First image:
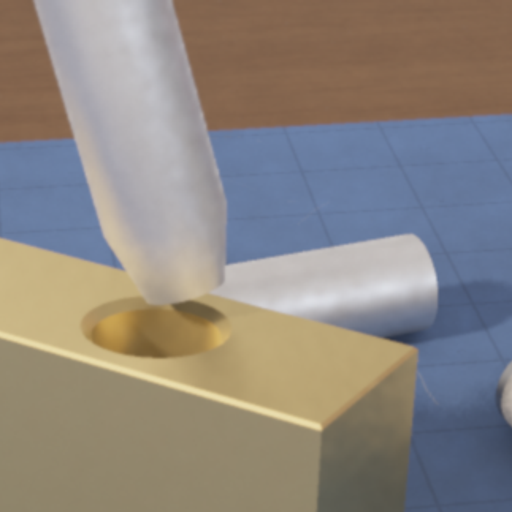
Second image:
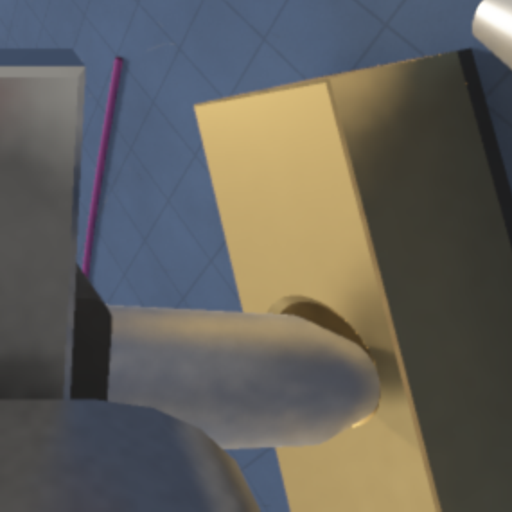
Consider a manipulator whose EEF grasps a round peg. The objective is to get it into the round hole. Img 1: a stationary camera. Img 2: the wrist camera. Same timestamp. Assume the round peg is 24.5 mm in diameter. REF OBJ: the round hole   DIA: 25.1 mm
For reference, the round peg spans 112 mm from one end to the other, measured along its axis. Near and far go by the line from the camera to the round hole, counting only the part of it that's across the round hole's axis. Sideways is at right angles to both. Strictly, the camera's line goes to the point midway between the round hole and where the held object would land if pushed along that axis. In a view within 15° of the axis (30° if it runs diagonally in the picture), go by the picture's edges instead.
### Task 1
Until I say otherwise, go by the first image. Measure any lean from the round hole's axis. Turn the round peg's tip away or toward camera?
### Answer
away
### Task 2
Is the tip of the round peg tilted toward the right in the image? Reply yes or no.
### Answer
yes
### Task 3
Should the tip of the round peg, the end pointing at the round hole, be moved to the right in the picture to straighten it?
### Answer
No
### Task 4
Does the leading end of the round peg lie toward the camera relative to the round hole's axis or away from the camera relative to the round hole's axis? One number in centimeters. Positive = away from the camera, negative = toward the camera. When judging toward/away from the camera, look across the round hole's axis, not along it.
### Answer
0.79
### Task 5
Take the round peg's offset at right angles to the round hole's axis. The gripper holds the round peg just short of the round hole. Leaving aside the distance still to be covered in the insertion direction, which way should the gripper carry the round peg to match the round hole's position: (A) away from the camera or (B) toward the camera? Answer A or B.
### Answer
B
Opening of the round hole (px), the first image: [156, 325]
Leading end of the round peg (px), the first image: [185, 289]
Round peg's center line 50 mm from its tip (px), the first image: [114, 40]
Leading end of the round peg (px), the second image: [344, 378]
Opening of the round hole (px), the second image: [316, 359]
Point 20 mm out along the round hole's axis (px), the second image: [256, 389]
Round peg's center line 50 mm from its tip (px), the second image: [153, 376]
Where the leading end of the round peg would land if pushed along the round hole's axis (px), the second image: [357, 371]
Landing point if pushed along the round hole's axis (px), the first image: [185, 309]
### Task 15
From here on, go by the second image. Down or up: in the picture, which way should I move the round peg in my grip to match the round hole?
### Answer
up
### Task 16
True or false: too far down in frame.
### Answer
True
